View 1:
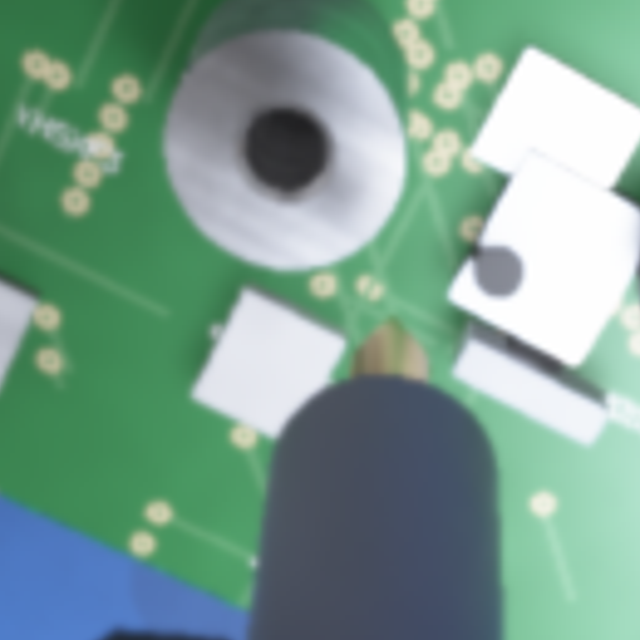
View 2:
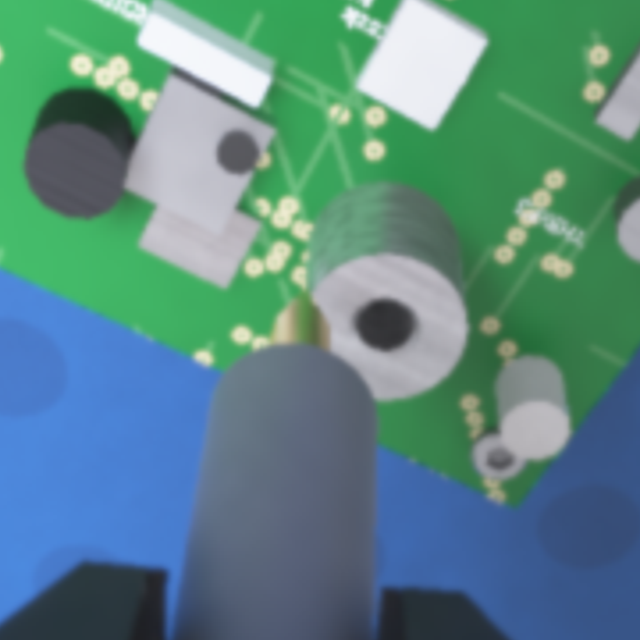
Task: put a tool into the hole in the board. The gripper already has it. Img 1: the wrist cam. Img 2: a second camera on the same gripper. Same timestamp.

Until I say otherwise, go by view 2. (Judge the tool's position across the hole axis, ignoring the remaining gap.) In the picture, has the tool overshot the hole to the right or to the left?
It has overshot to the left.
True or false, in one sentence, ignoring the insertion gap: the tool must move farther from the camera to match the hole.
True, it must move farther from the camera.
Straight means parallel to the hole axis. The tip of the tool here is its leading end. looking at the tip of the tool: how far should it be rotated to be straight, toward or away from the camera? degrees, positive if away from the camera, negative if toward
-3°
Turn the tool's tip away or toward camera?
toward
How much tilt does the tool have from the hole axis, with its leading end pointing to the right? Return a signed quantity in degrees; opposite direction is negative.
+1
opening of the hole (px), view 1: [285, 153]
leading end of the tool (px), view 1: [392, 319]
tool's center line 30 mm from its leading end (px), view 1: [378, 607]
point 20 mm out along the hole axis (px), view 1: [252, 282]
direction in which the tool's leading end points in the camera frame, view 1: [-0.05, -0.60, 0.80]
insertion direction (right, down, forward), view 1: [-0.03, -0.56, 0.83]
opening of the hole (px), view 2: [385, 329]
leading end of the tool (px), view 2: [306, 292]
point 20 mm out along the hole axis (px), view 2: [387, 476]
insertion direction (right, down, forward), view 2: [-0.03, -0.69, 0.72]
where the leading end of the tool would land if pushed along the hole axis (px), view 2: [308, 249]
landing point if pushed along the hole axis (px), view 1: [397, 276]
